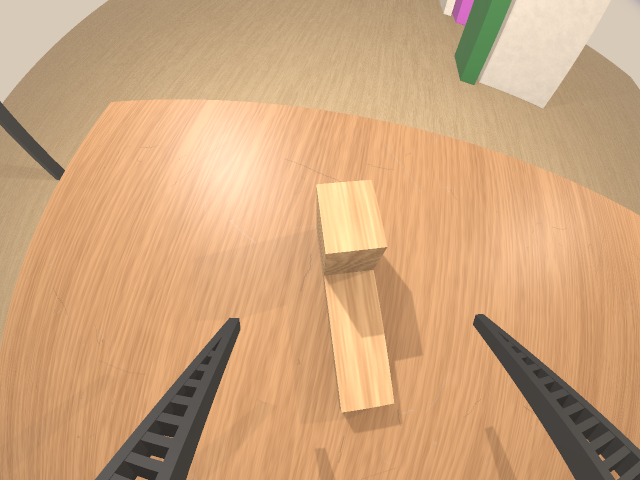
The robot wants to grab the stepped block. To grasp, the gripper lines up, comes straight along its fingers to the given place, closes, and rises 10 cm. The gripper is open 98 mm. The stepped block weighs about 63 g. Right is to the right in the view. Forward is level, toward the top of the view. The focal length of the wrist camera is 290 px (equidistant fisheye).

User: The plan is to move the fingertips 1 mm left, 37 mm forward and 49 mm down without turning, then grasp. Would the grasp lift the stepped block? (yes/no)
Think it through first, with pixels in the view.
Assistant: Open fingertips: [264, 269] and [426, 270]
Their height above the table: 19 mm
Way in: clear.
The fingers overlap it by 6 mm from their tips.
Width at the pads: 29 mm
Once gripped, the pads press on it head-on.
Weight: about 63 g
Center of mass: [350, 277]
The pads can hold that.
Answer: yes

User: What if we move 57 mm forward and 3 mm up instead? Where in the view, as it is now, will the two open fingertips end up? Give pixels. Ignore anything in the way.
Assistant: [250, 194] and [457, 199]
